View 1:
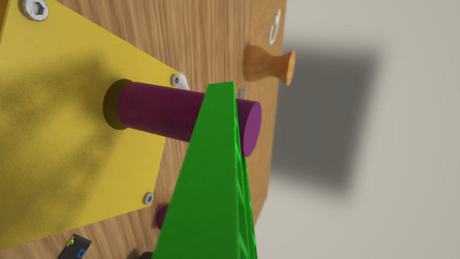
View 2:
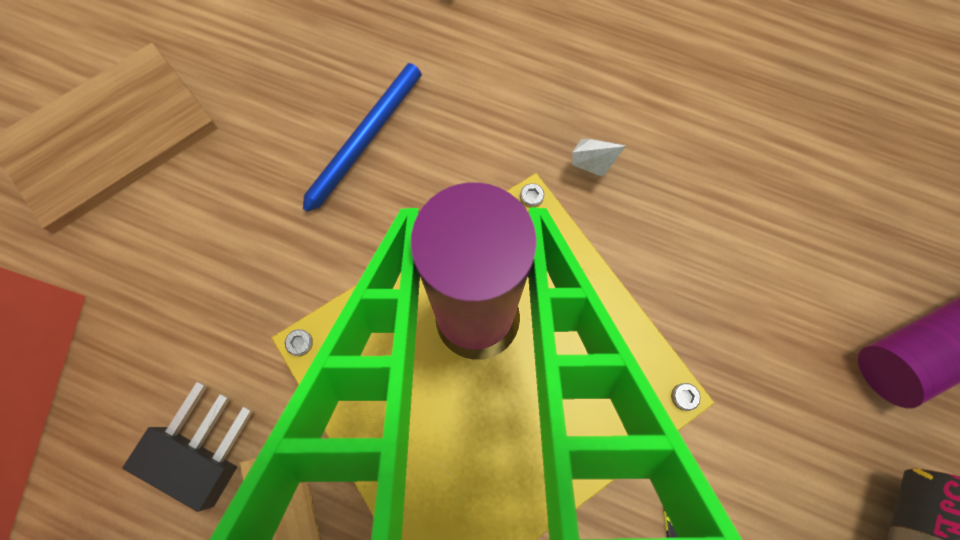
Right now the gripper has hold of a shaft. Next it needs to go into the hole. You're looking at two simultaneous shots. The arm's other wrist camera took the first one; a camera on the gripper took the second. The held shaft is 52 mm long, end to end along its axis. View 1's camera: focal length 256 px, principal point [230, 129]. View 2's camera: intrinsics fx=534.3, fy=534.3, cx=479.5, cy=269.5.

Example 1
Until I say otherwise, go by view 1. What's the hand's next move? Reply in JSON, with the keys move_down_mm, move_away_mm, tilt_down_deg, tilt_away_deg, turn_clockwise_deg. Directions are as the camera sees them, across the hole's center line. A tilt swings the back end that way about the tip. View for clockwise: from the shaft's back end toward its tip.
{"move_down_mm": 0.8, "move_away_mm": 0.3, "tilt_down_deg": 0, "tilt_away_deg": 0, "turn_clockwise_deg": 0}
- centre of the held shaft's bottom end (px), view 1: [135, 105]
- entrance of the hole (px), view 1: [123, 104]
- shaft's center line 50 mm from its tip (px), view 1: [247, 128]
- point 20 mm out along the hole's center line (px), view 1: [162, 113]
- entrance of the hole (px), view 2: [477, 317]
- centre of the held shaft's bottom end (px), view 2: [475, 310]
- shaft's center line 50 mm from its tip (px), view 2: [473, 243]
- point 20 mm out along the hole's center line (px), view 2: [478, 299]
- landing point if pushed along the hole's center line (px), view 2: [475, 315]
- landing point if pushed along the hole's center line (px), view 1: [123, 102]
